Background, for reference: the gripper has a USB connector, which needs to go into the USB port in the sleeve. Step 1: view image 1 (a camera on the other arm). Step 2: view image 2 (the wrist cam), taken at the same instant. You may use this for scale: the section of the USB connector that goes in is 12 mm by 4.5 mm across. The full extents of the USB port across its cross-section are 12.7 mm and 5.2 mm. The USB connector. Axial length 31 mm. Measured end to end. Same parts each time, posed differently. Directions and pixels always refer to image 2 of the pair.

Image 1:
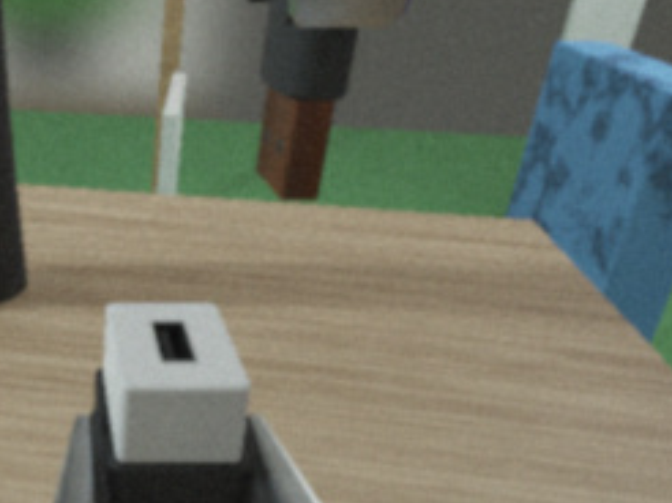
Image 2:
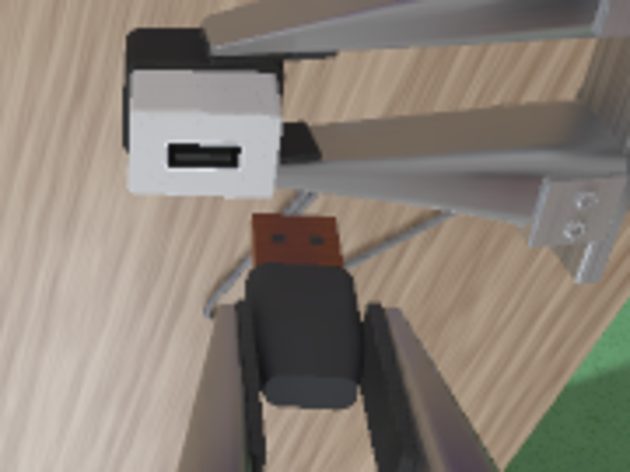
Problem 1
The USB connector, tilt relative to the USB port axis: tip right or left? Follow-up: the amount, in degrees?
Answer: right, 1°

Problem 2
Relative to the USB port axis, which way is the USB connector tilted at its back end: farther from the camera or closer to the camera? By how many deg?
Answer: closer, 1°

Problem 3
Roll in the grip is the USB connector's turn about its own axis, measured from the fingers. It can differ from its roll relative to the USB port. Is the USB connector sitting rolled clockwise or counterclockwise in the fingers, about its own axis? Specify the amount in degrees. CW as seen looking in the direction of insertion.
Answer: 0°

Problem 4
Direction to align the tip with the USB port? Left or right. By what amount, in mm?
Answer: left, 12.9 mm

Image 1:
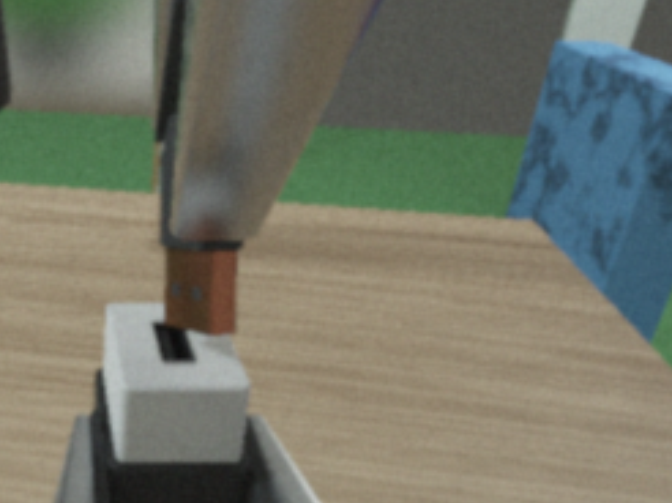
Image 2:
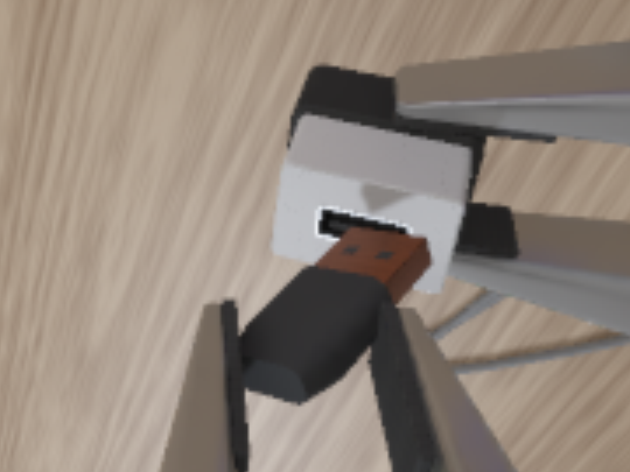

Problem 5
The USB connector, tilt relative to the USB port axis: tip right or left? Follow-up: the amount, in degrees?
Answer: right, 20°

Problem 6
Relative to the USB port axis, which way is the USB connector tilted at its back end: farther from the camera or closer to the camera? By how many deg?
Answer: farther, 1°

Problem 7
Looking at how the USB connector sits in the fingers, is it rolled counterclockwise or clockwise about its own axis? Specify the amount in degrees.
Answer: counterclockwise, 23°

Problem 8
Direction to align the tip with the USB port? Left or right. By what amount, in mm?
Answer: left, 4.4 mm

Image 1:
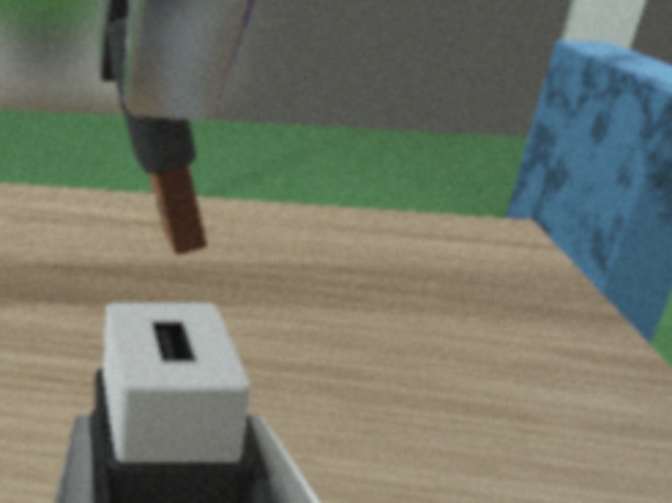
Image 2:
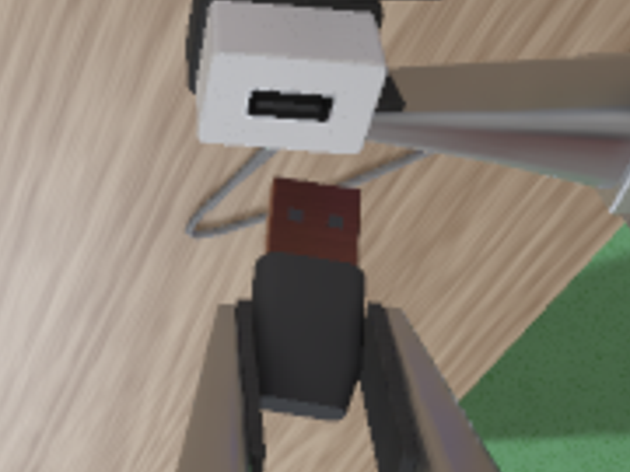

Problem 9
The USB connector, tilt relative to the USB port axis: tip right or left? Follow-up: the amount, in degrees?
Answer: right, 11°

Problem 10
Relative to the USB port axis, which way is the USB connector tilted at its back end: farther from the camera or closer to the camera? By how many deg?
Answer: farther, 14°

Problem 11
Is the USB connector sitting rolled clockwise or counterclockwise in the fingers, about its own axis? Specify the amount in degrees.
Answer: clockwise, 2°

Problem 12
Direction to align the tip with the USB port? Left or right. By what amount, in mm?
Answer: left, 1.7 mm
